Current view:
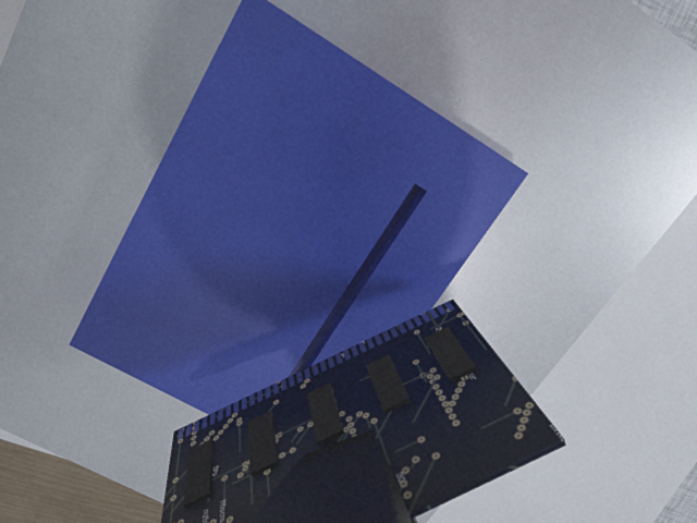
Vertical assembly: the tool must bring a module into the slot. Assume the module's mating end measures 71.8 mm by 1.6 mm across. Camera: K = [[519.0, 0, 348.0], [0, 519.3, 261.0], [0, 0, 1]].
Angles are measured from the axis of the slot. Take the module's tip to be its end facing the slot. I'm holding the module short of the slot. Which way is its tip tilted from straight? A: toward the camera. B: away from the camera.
A
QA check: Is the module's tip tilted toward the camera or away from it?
The tip is tilted 6° toward the camera.
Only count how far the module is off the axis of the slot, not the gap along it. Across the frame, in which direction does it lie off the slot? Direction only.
left
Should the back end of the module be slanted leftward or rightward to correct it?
It should be slanted leftward.
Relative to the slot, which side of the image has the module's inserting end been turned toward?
Left
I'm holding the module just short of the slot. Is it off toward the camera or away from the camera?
It's off away from the camera.
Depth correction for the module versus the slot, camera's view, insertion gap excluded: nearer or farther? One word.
nearer
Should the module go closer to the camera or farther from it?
Closer
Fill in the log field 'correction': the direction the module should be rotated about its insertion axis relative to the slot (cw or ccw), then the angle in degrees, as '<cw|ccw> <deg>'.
ccw 35
